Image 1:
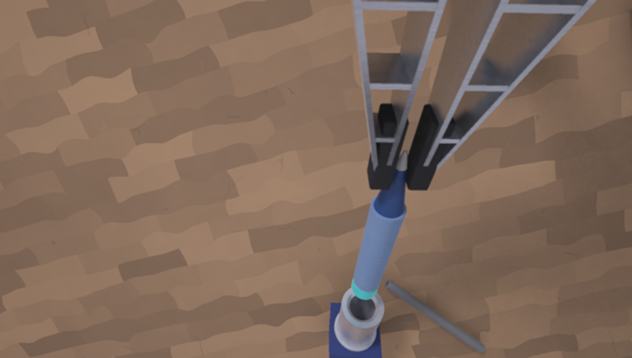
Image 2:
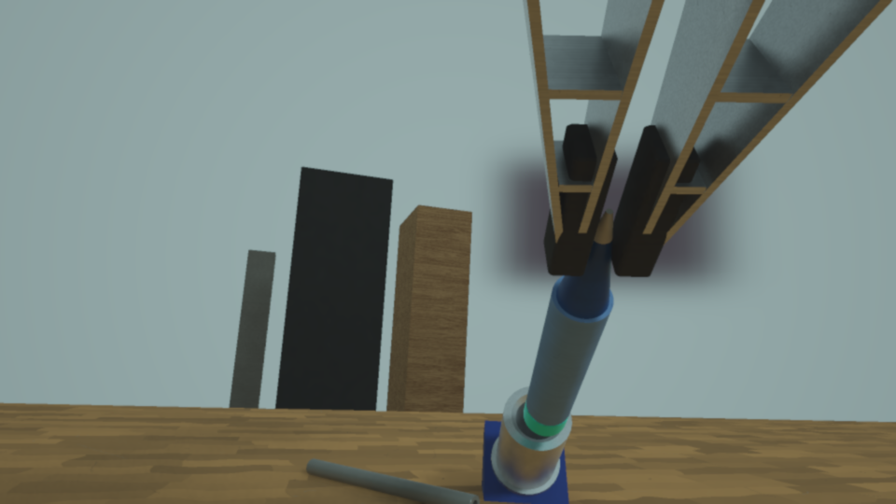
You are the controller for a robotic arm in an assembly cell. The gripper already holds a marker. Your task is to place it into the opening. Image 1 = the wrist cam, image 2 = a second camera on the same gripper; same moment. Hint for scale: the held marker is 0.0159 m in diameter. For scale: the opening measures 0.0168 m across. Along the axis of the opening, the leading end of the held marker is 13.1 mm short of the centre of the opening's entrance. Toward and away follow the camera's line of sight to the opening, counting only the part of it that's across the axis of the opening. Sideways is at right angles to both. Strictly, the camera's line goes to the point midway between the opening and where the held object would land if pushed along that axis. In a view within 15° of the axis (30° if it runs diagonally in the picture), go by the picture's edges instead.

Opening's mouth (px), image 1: (362, 305)
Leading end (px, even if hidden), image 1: (364, 287)
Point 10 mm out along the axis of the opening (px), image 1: (364, 299)
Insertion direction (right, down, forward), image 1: [-0.02, 0.69, 0.73]
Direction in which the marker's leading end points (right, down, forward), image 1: [-0.03, 0.72, 0.69]
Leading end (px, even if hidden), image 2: (544, 416)
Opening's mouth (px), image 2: (537, 417)
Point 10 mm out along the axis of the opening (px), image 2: (540, 405)
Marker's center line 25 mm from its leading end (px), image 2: (554, 386)
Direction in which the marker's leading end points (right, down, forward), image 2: [0.00, 0.63, 0.77]
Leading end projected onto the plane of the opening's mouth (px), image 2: (540, 431)
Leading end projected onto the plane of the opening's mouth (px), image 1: (361, 296)
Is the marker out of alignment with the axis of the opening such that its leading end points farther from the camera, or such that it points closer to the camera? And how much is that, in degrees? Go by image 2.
3° farther
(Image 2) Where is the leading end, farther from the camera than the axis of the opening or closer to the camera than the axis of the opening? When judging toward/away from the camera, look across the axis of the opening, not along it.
Closer
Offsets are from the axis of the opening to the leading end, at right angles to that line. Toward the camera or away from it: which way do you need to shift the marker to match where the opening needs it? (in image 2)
Away
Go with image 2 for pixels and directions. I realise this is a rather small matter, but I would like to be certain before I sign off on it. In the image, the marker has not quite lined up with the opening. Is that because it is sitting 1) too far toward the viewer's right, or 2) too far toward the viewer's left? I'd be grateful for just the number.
1
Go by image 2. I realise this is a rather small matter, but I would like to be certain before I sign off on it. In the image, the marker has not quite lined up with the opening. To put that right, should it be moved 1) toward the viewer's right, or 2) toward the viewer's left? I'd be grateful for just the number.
2
